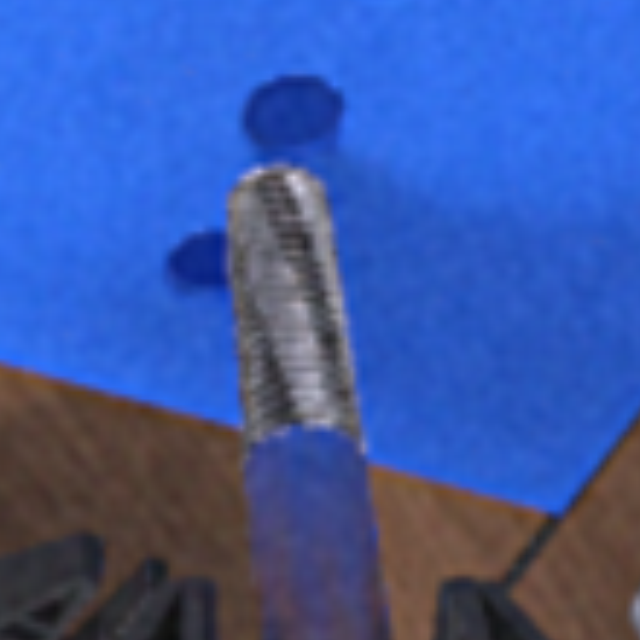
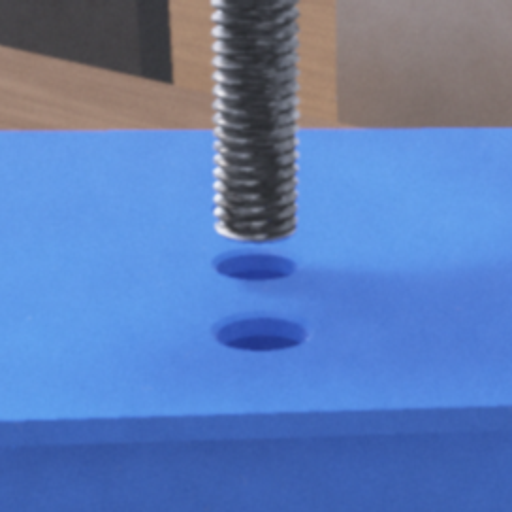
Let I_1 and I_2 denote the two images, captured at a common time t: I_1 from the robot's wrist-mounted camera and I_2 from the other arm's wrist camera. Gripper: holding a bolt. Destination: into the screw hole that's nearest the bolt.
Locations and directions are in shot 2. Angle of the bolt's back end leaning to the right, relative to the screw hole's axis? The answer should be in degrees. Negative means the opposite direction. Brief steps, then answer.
Leading end at (256, 230)
20 mm back along its center line: (256, 89)
If it were straight, that would be at (252, 89)
The difference has a component of 3.6 px to the right
At about 7.43 px/mm, that's 3.6 / 7.43 = 0.5 mm
Its back end leans asin(0.5 / 20) = 1° that way, so its leading end points to the left
Final answer: 1
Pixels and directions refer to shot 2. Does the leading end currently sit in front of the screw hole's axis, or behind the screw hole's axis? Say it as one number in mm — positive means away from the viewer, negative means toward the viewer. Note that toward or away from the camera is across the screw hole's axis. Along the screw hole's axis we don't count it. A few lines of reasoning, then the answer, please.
Shot 2: leading end at (256, 230), screw hole at (257, 263)
Shot 1: leading end at (277, 201), screw hole at (295, 121)
Let g be the gap along the axis, d the offset away from shot 2's camera, and s the offset to the right in shot 2
s ≈ 0.0 mm
In shot 2 it looks 4.6 mm out along the axis: 0.94 g + 0.35 d = 4.6
In shot 1 it looks 8.9 mm out along the axis: 0.61 g - 0.69 d + 0.39 s = 8.9
Solving: g = 7.3 mm, d = -6.4 mm
Final answer: -6.4
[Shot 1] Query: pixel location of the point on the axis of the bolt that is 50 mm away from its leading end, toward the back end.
(318, 584)
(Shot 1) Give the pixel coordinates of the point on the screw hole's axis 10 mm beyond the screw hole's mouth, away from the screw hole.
(301, 176)
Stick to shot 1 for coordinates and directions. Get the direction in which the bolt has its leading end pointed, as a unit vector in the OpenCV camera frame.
[-0.02, -0.53, 0.85]
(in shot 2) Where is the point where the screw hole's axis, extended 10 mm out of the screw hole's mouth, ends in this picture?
(255, 197)
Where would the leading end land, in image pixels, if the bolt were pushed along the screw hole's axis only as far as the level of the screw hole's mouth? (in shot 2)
(257, 279)
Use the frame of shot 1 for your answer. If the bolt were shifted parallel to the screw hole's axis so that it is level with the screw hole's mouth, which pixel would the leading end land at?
(273, 161)
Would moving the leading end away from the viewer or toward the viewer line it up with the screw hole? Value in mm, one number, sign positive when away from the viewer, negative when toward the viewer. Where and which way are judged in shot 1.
-5.6
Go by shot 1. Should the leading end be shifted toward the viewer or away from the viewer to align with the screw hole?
Toward
